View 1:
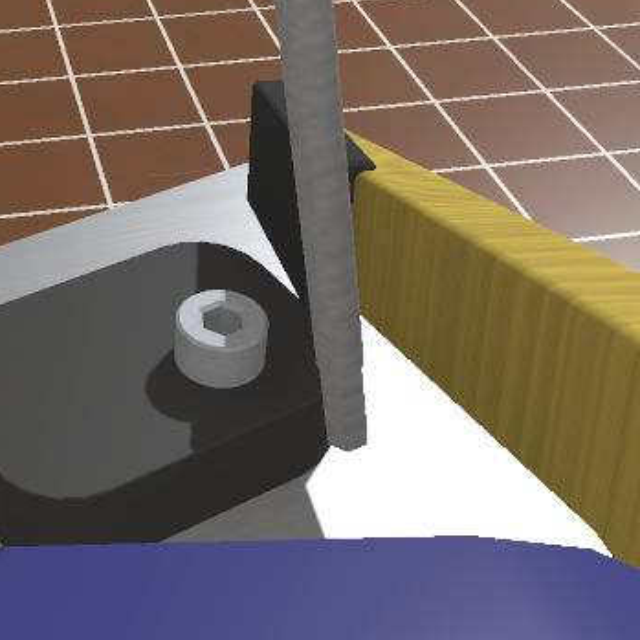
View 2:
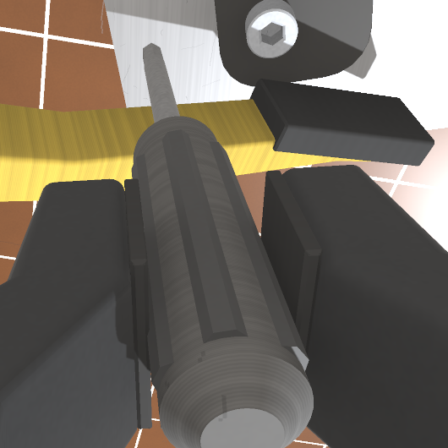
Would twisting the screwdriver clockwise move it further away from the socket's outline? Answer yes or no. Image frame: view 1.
Yes

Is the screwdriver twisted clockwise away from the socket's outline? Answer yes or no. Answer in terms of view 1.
Yes

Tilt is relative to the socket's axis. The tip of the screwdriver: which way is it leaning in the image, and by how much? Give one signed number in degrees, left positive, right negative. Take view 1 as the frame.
-10.9°

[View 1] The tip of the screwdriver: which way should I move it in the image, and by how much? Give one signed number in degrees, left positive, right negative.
10.9°

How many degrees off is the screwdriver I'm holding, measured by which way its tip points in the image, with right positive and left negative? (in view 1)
10.9°

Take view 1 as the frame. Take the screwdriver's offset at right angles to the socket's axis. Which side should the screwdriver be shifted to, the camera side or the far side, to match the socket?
The far side, 21.4 mm.

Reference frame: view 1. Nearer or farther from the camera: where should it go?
farther

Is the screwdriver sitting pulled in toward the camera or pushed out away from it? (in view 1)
Pulled in toward the camera, 21.4 mm.

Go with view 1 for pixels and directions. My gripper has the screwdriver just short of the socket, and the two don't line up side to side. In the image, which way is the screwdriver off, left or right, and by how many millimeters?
Right, 14.5 mm

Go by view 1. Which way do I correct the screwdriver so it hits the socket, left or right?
left
